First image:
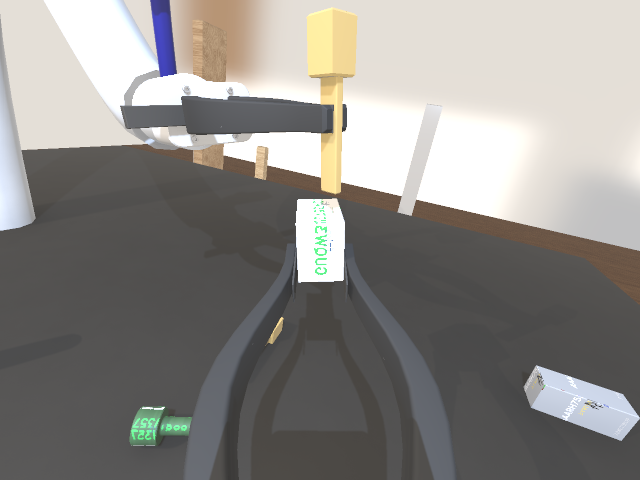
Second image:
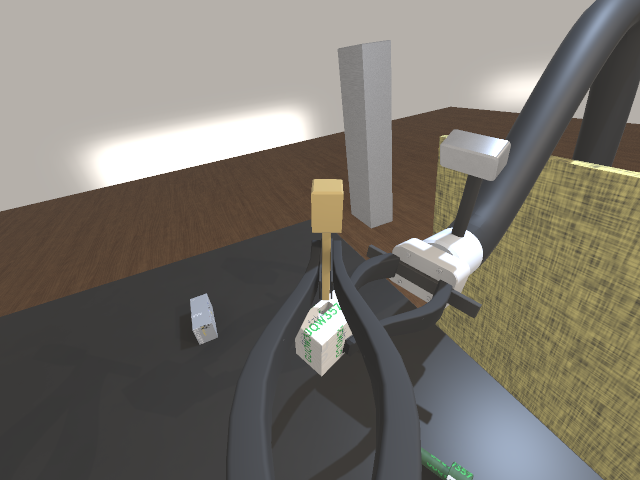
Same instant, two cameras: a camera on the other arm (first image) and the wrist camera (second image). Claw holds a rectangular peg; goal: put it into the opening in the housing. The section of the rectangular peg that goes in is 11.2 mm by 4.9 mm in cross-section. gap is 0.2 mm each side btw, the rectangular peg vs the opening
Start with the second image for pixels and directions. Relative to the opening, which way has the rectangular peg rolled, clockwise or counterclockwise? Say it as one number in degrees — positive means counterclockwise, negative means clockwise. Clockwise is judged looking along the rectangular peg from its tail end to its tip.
+42

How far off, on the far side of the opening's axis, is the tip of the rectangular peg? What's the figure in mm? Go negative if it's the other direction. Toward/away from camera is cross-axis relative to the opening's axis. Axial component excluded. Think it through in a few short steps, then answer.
The second image: tip at [325, 294], opening at [325, 307]
The first image: tip at [330, 192], opening at [328, 210]
Let g be the gap along the axis, d the offset away from the second image's camera, and s the offset to the right in the second image
s ≈ 0.1 mm
In the second image it looks 8.4 mm out along the axis: 0.65 g + 0.76 d = 8.4
In the first image it looks 9.8 mm out along the axis: 0.95 g - 0.22 d - 0.23 s = 9.8
Solving: g = 10.8 mm, d = 1.8 mm
Final answer: +1.8

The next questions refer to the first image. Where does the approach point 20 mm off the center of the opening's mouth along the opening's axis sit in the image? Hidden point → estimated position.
[328, 174]

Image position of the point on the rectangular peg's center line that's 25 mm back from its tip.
[331, 144]

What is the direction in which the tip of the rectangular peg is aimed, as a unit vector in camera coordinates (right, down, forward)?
[0.01, 0.91, 0.41]

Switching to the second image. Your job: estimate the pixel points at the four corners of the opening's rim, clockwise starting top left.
[316, 310], [328, 301], [334, 305], [322, 315]

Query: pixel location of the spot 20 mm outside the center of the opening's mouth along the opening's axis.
[325, 287]

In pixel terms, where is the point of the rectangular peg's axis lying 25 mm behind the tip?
[326, 266]

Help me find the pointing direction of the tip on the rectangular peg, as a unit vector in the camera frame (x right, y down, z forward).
[0.00, 0.80, 0.60]

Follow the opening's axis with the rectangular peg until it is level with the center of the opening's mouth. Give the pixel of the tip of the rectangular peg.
[325, 305]

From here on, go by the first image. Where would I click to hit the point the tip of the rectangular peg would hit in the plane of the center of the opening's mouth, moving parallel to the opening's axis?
[330, 210]
